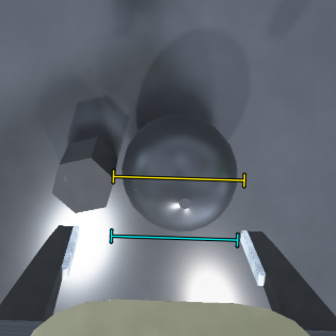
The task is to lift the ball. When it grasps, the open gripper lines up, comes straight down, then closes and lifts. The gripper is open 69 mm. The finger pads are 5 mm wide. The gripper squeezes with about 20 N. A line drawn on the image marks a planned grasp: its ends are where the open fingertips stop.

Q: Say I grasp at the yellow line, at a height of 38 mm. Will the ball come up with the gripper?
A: Yes.
